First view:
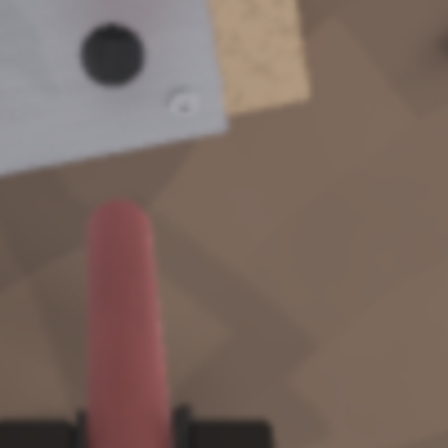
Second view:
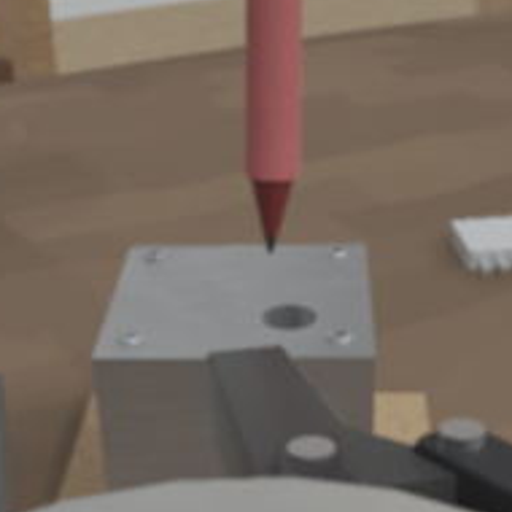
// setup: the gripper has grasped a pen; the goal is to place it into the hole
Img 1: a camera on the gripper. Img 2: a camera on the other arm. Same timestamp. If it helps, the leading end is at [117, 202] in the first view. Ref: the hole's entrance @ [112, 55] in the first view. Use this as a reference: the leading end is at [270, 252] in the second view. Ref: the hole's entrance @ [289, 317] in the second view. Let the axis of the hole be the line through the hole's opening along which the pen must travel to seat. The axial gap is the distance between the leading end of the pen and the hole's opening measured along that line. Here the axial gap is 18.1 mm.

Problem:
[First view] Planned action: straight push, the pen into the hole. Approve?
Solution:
Not yet. Swing the pen's rear end 7° further from the camera, pivoting on its leading end. Shift the pen 1 mm to the left and 14 mm nearer to the camera. Then guide it straight in.
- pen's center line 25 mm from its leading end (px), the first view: [120, 261]
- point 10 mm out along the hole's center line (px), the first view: [111, 80]
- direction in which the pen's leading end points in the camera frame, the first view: [-0.02, -0.43, 0.90]
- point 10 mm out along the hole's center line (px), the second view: [287, 262]
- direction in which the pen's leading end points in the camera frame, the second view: [0.01, 0.95, 0.32]
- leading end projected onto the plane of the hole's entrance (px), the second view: [273, 357]
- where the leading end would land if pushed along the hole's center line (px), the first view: [118, 151]
